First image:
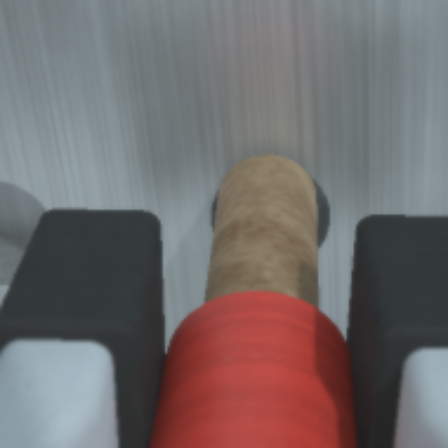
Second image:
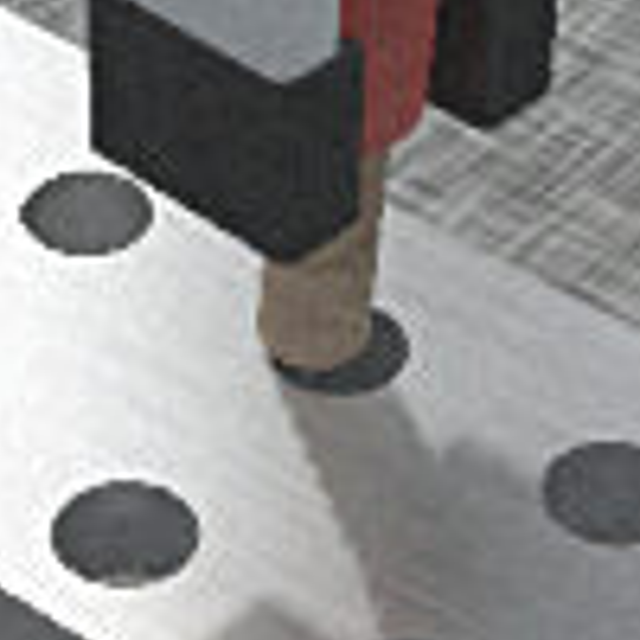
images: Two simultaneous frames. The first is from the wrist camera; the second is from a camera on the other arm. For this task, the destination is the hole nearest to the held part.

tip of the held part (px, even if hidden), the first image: x=267, y=196
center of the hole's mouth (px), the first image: x=270, y=218
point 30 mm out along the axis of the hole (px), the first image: x=268, y=361
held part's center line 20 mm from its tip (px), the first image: x=262, y=294
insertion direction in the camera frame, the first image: [0.03, -0.54, 0.84]
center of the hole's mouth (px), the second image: x=338, y=347
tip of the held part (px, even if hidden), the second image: x=312, y=330
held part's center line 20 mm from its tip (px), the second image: x=326, y=185
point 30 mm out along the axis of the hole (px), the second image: x=346, y=111
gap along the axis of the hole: 0.6 mm
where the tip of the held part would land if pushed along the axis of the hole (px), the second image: x=312, y=334
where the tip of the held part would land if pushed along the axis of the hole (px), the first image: x=267, y=194

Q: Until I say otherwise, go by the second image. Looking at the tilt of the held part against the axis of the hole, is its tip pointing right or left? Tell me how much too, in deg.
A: 3° left

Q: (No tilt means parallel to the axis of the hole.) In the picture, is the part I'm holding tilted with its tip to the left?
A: Yes

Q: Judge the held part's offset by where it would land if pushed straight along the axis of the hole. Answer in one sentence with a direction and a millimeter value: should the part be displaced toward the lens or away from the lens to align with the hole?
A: It should be displaced 1.7 mm toward the lens.

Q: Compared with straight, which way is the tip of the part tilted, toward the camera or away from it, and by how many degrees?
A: Away from the camera, 4°

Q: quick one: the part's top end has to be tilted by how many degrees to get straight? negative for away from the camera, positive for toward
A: -4°

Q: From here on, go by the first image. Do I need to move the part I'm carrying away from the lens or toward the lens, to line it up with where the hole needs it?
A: I need to move it away from the lens.
